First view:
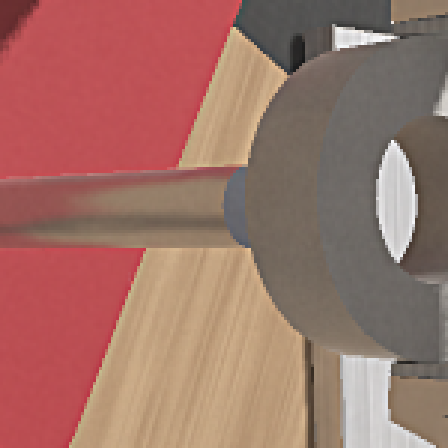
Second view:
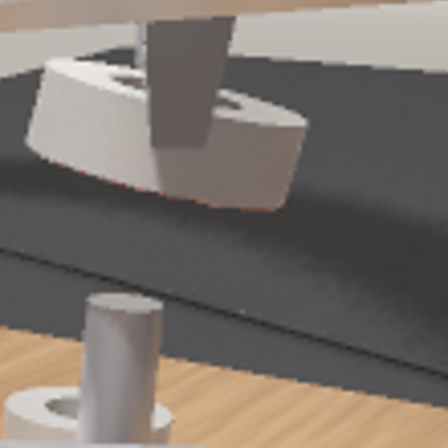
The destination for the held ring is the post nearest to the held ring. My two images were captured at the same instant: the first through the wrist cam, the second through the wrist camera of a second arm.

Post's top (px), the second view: x=125, y=302
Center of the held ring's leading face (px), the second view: x=152, y=172
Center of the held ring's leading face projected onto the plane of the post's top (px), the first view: x=239, y=206
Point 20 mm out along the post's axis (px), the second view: x=138, y=155

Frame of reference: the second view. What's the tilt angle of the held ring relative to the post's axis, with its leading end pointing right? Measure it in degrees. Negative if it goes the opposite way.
-10.1

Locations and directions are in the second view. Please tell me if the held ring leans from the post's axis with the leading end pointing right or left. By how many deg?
10.1 degrees left
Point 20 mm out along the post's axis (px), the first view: x=389, y=202
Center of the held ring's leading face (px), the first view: x=361, y=202
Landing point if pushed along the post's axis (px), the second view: x=140, y=303
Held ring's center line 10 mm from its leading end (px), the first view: x=429, y=199
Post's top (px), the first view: x=250, y=206

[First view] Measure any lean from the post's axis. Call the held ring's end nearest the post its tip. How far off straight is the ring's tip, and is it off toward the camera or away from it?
10.1°, away from the camera

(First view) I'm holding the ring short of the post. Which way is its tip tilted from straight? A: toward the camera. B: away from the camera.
B
